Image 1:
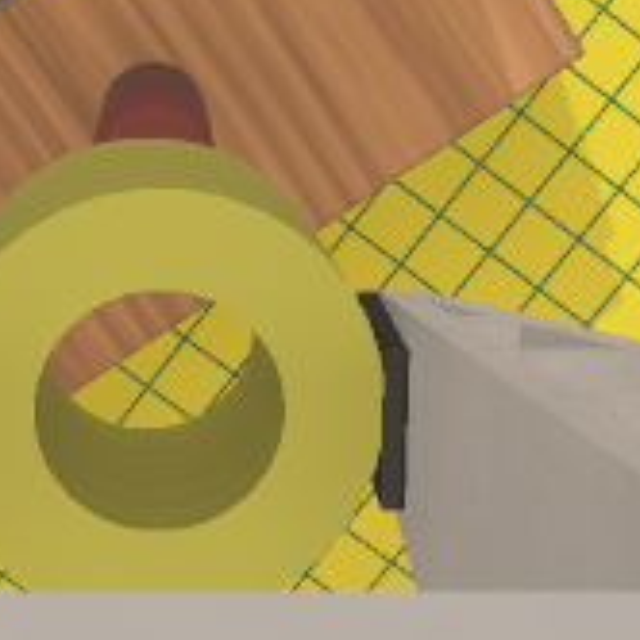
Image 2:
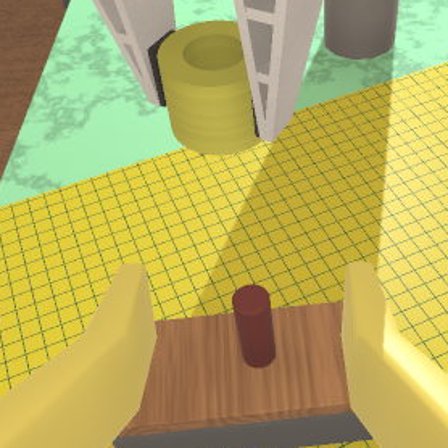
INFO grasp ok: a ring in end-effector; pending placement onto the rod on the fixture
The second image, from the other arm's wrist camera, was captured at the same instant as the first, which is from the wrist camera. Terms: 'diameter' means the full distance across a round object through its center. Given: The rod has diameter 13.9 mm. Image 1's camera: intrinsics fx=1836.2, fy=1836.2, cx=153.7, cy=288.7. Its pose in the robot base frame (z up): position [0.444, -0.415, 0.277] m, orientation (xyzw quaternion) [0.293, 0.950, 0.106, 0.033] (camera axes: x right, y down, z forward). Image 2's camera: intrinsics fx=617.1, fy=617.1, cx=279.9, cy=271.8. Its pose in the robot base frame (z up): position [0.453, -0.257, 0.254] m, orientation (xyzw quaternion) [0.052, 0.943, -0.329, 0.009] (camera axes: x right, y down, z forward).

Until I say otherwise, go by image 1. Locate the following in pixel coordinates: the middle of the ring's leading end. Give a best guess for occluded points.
[147, 327]
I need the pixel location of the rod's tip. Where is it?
[153, 158]
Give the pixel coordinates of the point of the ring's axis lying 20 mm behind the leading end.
[159, 410]
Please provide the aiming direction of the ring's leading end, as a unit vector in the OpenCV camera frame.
[-0.04, -0.22, 0.97]
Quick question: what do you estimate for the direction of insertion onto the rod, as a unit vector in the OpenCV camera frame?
[0.00, -0.22, 0.98]
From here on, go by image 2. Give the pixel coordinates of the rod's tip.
[250, 297]
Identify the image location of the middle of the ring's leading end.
[222, 121]
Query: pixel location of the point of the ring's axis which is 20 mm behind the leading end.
[214, 53]
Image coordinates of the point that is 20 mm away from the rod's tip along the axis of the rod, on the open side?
[245, 262]
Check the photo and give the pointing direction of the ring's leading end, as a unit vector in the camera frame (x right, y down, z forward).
[0.02, 0.60, 0.80]
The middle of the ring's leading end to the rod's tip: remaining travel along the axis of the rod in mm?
78.5 mm
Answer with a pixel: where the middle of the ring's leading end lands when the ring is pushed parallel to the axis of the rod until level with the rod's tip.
[249, 297]
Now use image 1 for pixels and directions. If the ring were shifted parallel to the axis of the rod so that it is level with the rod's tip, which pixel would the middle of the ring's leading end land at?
[150, 158]
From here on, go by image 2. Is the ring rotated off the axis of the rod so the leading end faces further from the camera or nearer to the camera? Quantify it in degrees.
further, 2 degrees
